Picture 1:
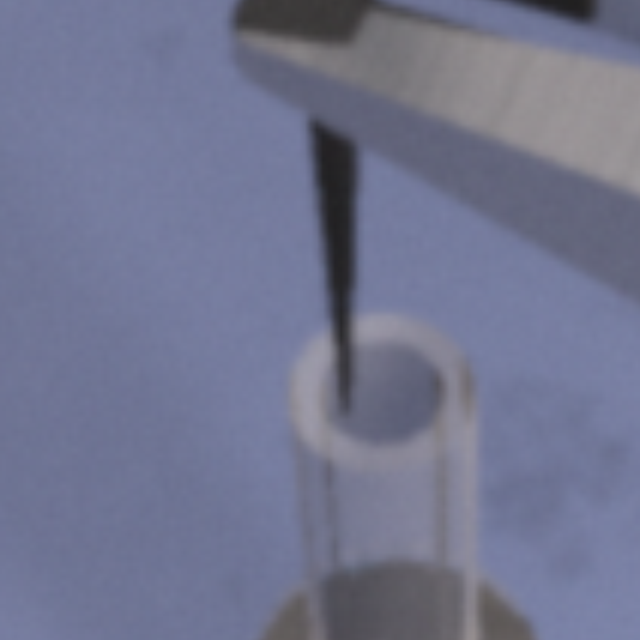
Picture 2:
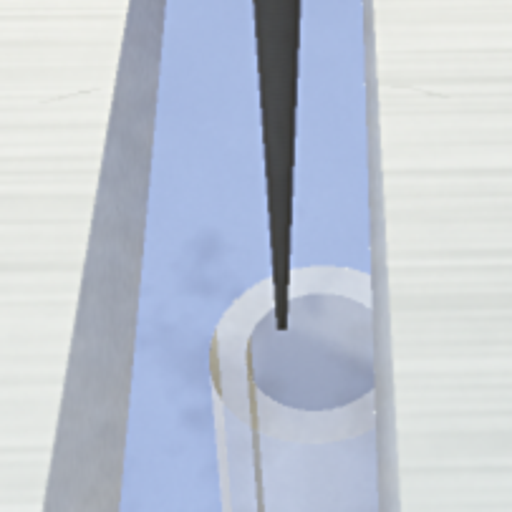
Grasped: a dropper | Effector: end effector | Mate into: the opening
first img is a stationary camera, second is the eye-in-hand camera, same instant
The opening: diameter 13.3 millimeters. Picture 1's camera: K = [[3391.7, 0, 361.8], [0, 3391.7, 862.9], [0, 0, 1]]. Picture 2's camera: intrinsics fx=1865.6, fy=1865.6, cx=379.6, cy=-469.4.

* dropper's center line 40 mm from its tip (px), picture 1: x=336, y=168
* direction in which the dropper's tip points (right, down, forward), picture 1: [0.02, 0.46, 0.89]
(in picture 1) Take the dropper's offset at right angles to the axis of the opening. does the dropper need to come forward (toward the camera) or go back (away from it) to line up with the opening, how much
back, 1.9 mm
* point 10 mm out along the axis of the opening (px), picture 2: x=313, y=268
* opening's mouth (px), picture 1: x=381, y=392
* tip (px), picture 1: x=345, y=408
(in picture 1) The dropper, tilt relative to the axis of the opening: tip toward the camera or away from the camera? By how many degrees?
toward, 1.8°
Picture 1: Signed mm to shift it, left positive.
-3.9 mm
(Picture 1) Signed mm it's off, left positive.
3.9 mm
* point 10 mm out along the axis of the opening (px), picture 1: x=378, y=339
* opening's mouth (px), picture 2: x=318, y=350
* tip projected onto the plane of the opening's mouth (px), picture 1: x=346, y=409
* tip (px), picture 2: x=281, y=326
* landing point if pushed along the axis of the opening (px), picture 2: x=281, y=327
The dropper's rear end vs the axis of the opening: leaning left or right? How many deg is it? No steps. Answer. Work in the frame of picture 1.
right, 0.9°
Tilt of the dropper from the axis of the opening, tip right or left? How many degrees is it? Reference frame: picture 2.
left, 2.0°
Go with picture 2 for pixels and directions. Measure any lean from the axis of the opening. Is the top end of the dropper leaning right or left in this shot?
Right.
